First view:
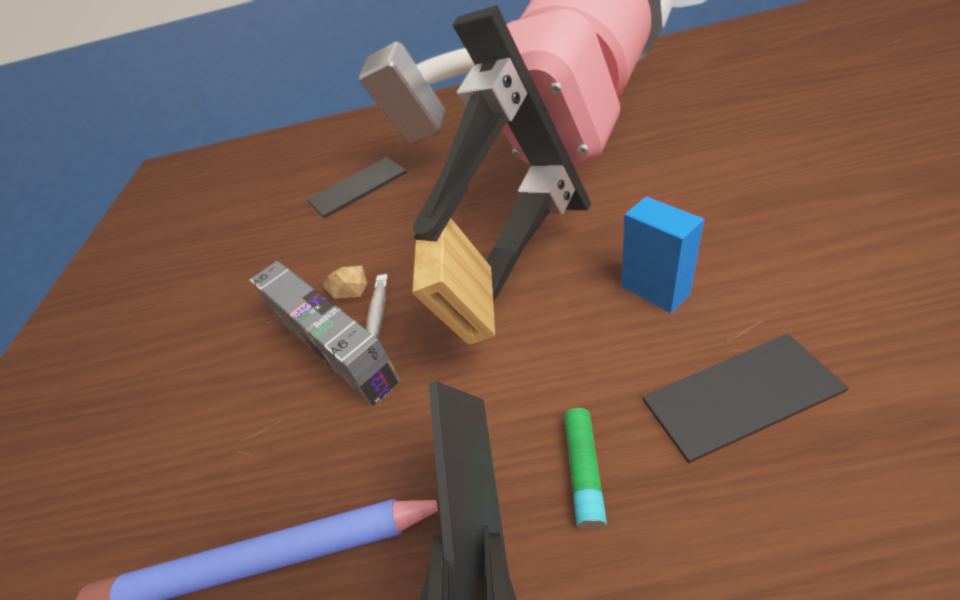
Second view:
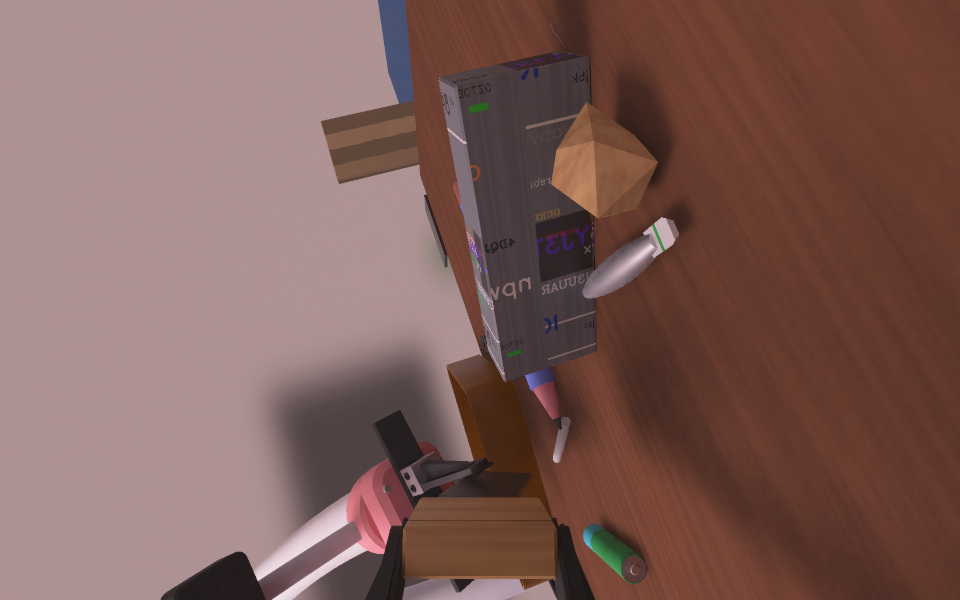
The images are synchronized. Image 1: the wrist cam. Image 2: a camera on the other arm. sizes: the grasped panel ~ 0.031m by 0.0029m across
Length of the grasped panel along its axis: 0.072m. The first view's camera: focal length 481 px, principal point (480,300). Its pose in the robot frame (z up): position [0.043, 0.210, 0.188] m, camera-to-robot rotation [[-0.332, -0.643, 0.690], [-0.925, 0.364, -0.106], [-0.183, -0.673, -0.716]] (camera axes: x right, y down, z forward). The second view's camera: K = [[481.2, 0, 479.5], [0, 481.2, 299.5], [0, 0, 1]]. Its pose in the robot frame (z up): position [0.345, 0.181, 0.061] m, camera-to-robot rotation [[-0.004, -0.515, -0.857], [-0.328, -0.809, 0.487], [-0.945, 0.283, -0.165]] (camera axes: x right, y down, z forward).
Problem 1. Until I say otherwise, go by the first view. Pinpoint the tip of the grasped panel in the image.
(458,391)
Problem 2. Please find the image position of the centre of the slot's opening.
(456,315)
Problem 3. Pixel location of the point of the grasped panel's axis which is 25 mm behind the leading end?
(467,469)
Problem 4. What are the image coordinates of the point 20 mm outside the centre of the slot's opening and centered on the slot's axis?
(456,361)
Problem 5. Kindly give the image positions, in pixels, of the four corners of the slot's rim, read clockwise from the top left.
(429,295), (438,291), (480,334), (472,336)
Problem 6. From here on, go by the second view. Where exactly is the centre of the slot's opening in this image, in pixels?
(480,517)
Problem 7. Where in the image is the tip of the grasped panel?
(475,501)
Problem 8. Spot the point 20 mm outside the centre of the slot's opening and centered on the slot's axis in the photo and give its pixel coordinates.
(480,504)
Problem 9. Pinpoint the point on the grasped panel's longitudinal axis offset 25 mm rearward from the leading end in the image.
(487,489)
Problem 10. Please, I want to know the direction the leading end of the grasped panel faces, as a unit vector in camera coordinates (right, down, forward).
[-0.20, -0.20, -0.96]
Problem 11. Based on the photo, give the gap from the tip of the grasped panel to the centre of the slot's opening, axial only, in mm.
32.6
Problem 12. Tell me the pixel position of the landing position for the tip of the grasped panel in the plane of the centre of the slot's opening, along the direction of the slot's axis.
(475,522)
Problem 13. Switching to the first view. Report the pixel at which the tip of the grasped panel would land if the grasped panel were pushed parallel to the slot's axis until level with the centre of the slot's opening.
(457,312)
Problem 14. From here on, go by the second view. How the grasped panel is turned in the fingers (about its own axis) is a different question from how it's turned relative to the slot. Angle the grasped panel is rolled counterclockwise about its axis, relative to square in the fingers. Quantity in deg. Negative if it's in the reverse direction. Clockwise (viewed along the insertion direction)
30
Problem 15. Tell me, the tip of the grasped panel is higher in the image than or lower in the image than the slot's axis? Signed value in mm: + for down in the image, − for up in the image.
1.4
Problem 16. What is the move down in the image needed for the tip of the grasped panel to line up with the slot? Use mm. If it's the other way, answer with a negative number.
-1.4
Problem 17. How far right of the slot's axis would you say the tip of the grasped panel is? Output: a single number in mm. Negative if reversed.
-1.6
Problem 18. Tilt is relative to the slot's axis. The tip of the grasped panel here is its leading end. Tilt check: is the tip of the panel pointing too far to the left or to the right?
left
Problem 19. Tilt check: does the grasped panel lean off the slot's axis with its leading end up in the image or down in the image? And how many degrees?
1° up
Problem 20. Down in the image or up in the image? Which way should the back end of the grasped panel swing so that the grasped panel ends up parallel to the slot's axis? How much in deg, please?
1° up
